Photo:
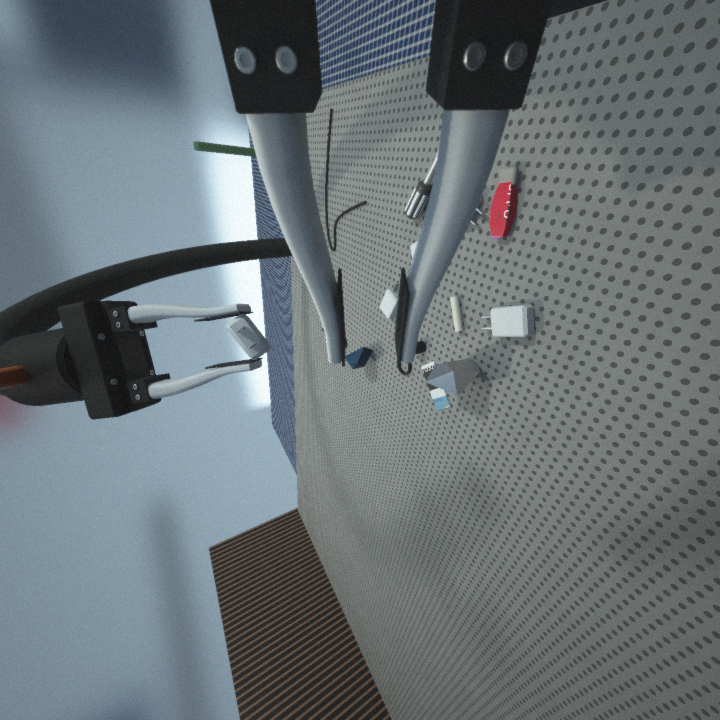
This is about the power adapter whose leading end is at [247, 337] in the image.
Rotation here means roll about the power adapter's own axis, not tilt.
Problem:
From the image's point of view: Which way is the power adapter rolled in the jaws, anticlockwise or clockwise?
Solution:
Anticlockwise

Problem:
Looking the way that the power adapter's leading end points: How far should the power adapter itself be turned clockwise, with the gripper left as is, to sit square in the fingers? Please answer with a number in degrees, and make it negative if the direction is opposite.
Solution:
-26.4

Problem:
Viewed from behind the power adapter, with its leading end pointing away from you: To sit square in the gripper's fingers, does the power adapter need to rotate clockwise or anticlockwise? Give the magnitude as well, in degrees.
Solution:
Anticlockwise, 26.4°

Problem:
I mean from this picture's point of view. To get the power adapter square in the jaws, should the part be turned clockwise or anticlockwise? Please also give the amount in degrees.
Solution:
Clockwise, 26.4°
